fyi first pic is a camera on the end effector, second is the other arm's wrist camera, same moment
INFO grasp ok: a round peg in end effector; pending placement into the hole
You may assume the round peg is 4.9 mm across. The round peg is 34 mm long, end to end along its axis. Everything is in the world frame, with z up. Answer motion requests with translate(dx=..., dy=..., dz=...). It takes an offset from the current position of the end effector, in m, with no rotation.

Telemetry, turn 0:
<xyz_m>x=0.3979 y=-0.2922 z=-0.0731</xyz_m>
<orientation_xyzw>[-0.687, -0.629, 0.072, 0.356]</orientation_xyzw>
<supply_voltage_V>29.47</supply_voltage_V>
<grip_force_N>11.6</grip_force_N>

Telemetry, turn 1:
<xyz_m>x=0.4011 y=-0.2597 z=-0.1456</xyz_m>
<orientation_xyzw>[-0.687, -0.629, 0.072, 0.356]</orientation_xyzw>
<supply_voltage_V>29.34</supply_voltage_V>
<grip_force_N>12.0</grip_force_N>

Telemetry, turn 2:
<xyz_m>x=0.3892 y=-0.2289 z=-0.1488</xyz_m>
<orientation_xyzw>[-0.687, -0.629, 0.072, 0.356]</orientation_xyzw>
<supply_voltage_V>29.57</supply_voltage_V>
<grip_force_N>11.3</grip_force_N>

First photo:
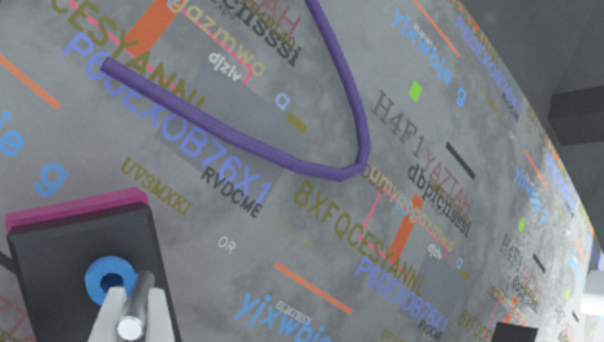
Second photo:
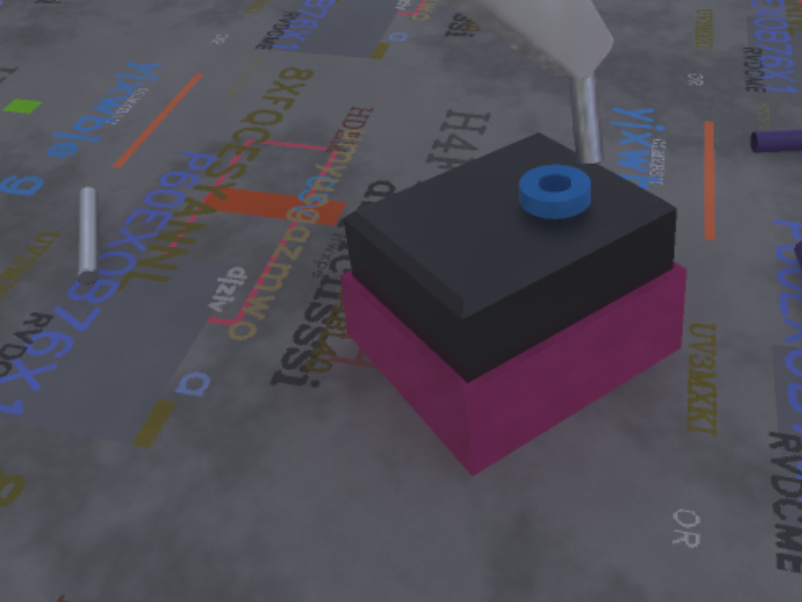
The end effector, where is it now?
x=0.3892 y=-0.2289 z=-0.1488
